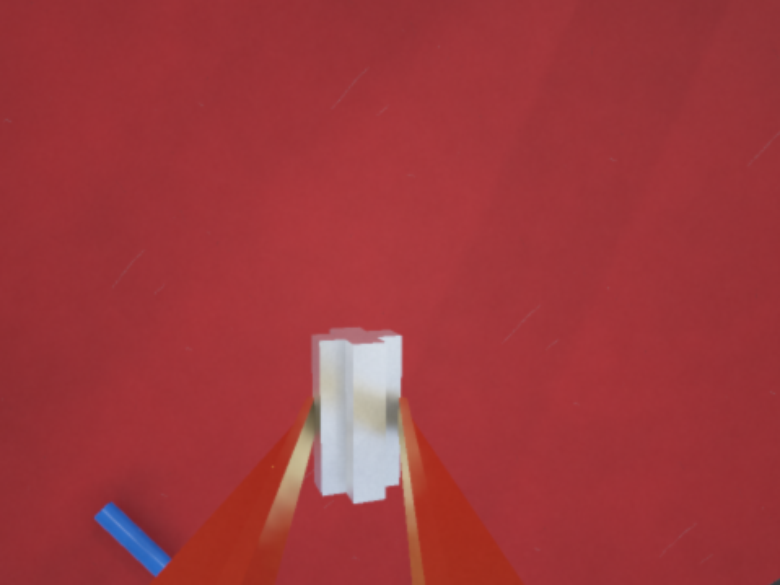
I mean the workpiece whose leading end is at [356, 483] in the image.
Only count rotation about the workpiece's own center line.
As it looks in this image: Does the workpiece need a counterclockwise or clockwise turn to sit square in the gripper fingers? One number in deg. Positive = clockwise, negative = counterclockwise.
20
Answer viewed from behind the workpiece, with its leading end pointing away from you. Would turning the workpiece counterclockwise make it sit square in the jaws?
no
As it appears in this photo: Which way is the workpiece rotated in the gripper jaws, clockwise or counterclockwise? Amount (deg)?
counterclockwise, 20°
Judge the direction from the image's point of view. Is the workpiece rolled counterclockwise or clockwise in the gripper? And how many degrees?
counterclockwise, 20°
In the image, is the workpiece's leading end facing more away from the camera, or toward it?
away
